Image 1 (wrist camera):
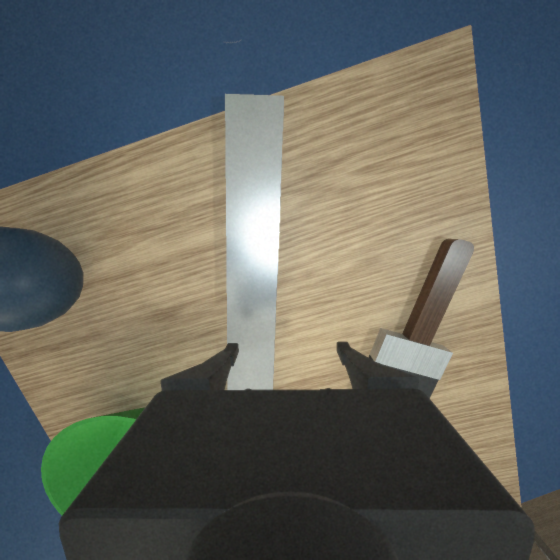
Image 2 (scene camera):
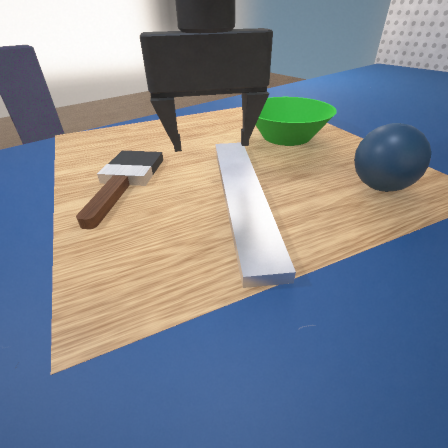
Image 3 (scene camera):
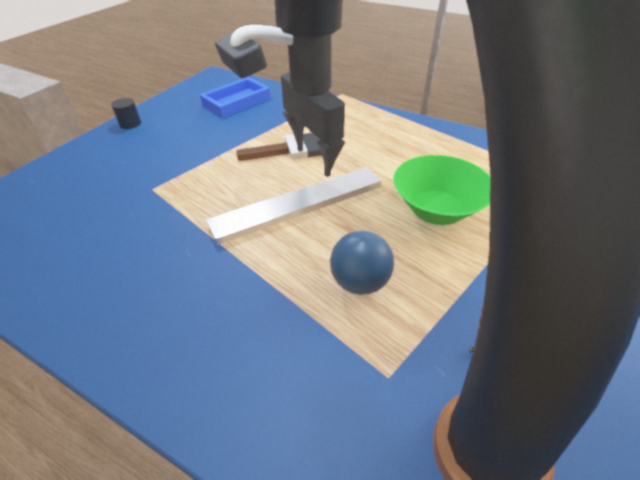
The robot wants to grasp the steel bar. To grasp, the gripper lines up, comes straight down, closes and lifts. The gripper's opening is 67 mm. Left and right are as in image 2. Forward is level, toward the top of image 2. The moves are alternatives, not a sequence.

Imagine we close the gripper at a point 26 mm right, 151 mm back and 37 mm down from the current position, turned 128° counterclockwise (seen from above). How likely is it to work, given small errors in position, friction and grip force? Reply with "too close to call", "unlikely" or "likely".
unlikely

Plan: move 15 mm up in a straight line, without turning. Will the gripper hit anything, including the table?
No

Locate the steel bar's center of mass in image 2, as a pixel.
(242, 192)

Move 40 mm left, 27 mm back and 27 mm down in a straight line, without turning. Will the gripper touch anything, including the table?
No

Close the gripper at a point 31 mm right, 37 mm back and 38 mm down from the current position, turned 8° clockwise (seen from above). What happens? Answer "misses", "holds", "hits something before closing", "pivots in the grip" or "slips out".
holds

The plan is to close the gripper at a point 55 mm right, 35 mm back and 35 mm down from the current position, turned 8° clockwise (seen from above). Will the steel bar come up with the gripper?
No.
